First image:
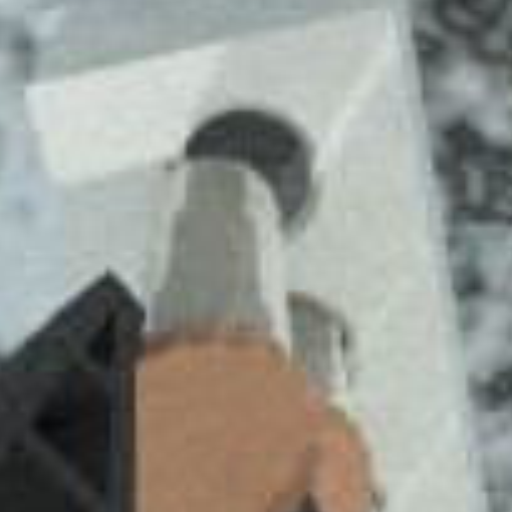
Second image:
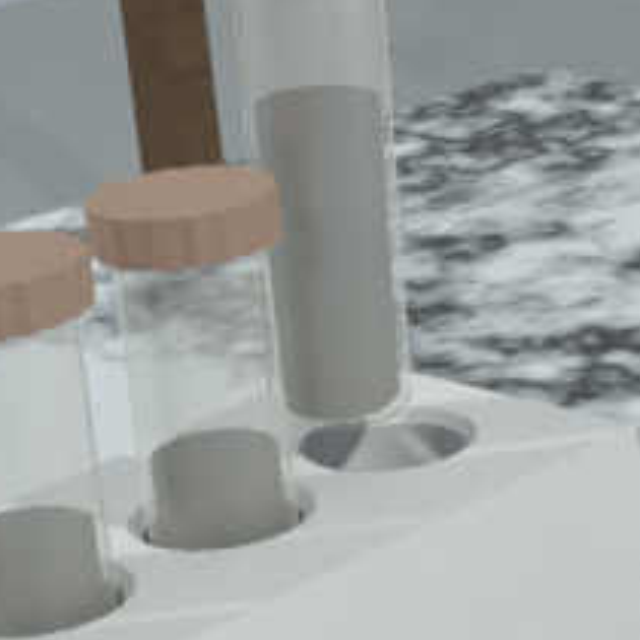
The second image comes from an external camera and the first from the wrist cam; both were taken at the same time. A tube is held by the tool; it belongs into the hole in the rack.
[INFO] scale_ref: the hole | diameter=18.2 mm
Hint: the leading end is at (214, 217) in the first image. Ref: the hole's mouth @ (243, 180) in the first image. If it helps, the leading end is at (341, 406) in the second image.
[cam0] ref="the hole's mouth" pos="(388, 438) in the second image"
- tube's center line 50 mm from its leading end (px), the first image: (209, 371)
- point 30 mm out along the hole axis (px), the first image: (238, 260)
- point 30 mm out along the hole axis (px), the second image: (362, 195)
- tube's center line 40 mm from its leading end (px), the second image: (315, 78)
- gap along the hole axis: 4 mm
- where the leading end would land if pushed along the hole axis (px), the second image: (344, 439)
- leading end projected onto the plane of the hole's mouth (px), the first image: (215, 207)
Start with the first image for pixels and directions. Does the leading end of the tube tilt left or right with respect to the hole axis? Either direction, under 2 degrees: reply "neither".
neither
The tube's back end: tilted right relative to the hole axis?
yes
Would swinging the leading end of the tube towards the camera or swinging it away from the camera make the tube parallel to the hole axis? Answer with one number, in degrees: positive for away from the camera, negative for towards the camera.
-1
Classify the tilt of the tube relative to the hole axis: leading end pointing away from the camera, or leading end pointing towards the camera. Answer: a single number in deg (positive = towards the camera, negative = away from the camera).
-1
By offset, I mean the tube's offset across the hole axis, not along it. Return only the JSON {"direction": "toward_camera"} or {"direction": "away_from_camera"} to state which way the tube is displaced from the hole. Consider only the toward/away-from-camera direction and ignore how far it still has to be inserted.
{"direction": "away_from_camera"}
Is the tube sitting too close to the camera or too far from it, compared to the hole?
Too far
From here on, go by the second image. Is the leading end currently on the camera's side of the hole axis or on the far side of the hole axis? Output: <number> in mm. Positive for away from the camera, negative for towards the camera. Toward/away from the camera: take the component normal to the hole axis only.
1
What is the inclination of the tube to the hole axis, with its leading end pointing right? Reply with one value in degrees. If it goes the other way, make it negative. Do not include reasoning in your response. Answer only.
-2
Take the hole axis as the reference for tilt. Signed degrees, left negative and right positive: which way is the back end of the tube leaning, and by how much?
+2°
